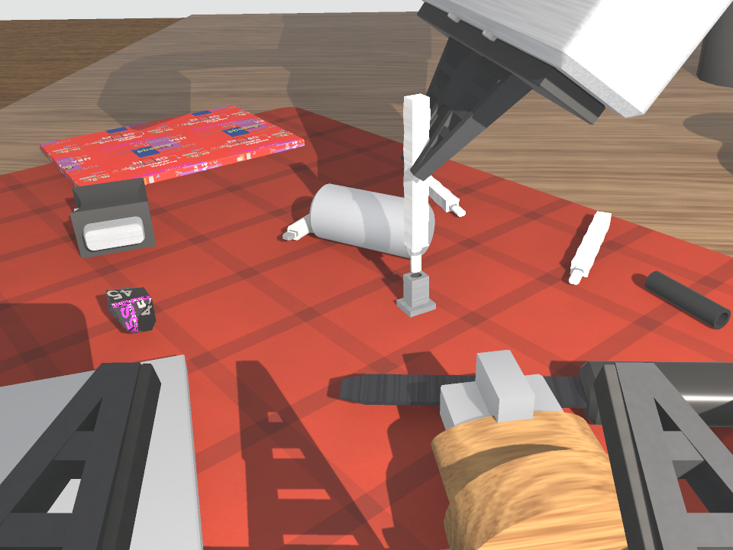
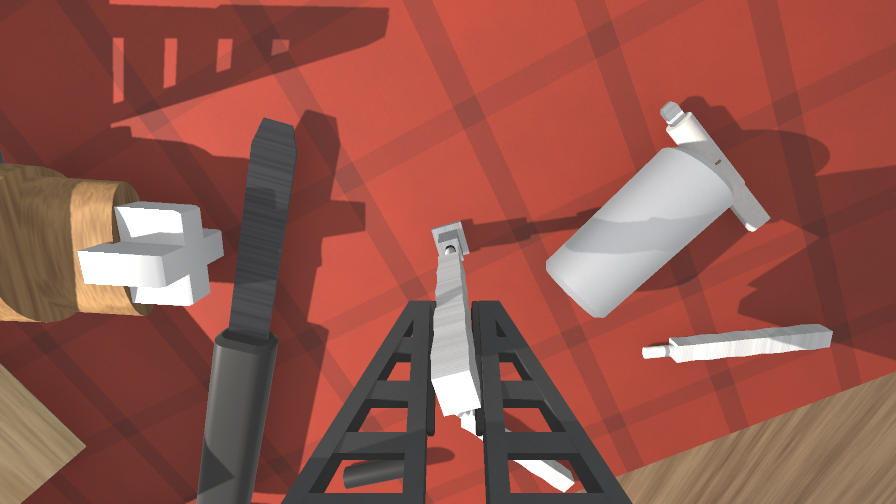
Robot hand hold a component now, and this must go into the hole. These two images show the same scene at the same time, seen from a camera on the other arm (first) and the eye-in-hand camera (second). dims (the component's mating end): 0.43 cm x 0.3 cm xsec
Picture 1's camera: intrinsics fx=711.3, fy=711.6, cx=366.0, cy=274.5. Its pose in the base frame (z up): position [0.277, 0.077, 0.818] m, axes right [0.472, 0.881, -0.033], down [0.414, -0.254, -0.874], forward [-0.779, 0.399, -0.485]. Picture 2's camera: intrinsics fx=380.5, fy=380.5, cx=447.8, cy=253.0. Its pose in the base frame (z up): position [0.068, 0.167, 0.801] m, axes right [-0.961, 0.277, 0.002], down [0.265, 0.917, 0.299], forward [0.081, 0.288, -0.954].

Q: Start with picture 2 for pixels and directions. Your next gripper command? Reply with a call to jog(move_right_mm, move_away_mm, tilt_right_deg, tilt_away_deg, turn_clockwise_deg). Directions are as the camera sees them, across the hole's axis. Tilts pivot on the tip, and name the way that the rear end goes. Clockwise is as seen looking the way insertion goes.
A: jog(0.0, 0.1, 0, 0, 0)
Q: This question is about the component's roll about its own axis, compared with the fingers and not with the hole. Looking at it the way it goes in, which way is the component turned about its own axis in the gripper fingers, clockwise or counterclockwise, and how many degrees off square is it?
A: 16.1° counterclockwise
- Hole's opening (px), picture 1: [416, 275]
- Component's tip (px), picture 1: [416, 270]
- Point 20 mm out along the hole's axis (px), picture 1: [416, 227]
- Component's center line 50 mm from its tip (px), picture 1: [416, 142]
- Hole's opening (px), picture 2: [451, 252]
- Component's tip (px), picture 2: [451, 253]
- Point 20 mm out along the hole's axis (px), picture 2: [451, 274]
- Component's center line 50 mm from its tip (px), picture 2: [454, 337]
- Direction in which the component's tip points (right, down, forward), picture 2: [0.00, -0.30, 0.95]
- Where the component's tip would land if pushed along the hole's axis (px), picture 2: [451, 251]
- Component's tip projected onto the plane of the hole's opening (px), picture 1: [416, 275]
